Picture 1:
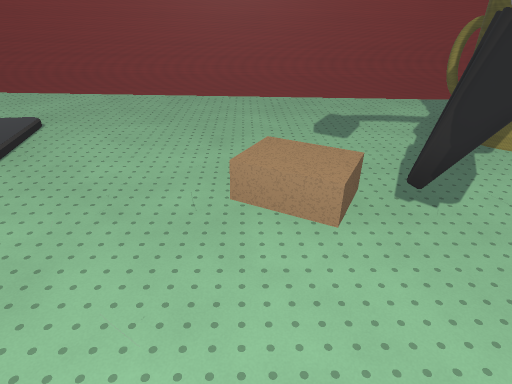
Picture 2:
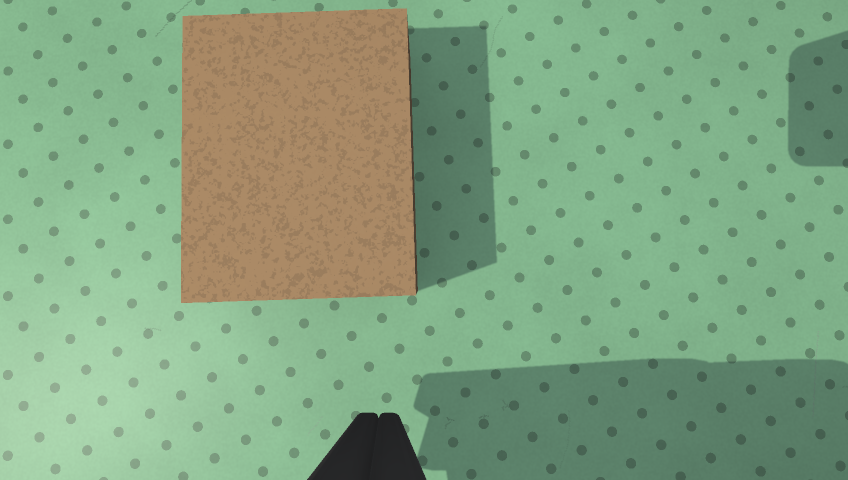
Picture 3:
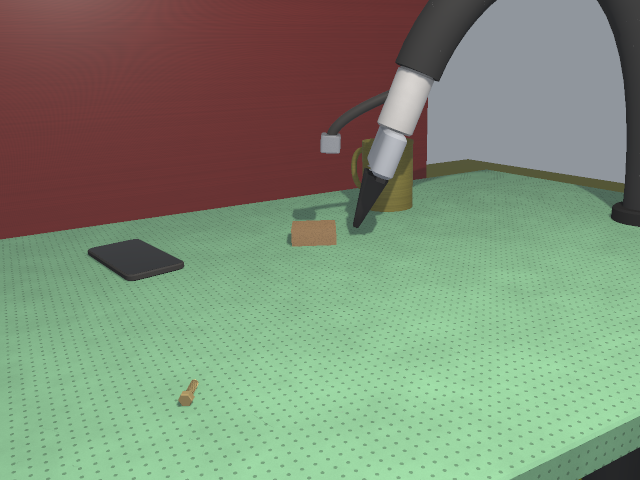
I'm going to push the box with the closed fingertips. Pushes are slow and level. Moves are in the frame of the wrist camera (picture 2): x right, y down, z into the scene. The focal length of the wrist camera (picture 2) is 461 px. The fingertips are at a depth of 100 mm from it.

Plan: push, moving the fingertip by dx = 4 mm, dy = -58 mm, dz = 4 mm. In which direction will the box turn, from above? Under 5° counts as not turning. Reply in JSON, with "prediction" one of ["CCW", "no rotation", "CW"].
{"prediction": "CCW"}

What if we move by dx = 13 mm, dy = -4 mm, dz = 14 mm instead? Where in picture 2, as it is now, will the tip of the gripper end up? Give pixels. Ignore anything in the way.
(436, 388)
